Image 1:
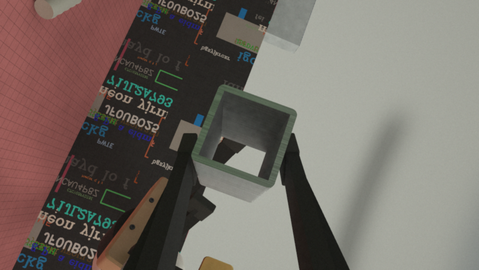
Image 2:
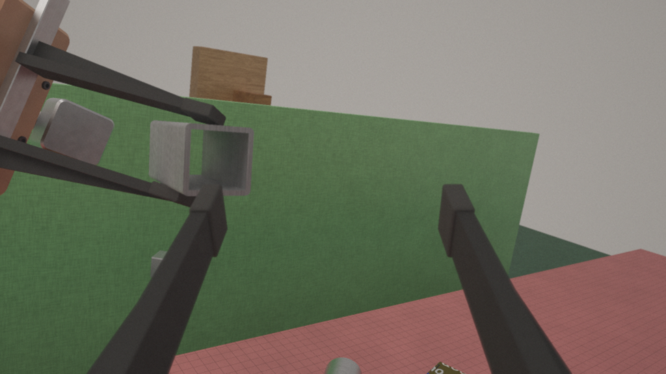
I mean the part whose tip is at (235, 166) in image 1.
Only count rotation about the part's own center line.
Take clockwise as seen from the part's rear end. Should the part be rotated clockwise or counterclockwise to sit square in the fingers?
Counterclockwise
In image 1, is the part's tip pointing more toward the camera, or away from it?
Away
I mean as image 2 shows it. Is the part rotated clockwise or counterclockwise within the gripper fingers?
Counterclockwise
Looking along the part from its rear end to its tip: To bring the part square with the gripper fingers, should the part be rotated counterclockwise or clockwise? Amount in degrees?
20 deg counterclockwise
